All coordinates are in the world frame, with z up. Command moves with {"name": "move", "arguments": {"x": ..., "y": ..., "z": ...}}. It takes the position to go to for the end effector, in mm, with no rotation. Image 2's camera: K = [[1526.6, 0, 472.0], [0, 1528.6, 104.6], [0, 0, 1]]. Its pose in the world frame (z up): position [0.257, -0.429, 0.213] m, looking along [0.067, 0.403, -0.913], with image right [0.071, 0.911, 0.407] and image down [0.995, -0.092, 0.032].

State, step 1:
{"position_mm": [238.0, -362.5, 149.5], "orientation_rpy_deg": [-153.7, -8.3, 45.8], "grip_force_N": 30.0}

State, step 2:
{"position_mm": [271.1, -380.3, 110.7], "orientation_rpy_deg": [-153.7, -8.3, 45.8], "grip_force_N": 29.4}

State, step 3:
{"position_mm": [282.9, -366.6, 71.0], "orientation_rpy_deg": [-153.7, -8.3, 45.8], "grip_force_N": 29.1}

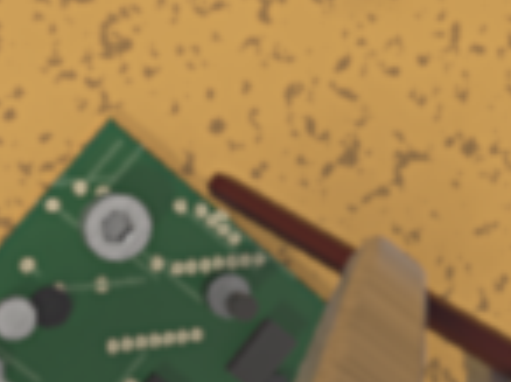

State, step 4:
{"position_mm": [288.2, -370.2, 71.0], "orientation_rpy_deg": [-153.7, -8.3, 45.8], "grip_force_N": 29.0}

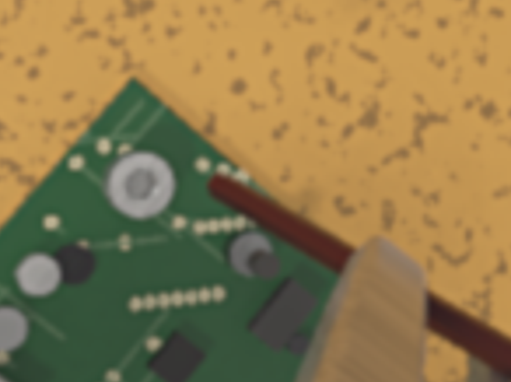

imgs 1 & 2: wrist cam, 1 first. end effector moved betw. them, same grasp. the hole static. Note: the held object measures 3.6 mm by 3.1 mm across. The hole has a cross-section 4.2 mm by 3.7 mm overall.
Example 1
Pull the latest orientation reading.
[-153.7, -8.3, 45.8]
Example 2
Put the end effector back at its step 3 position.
{"name": "move", "arguments": {"x": 282.9, "y": -366.6, "z": 71.0}}
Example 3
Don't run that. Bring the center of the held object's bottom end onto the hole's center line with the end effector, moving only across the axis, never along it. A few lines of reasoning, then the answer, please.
Now at [288.2, -370.2, 71.0]
Move by [1.5, -4.4, 0.0]
x: 288.2 + 1.5 = 289.7
y: -370.2 - 4.4 = -374.6
z: 71.0 + 0.0 = 71.0
Final answer: {"name": "move", "arguments": {"x": 289.7, "y": -374.6, "z": 71.0}}
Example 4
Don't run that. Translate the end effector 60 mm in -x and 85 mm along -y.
{"name": "move", "arguments": {"x": 228.2, "y": -455.2, "z": 71.0}}
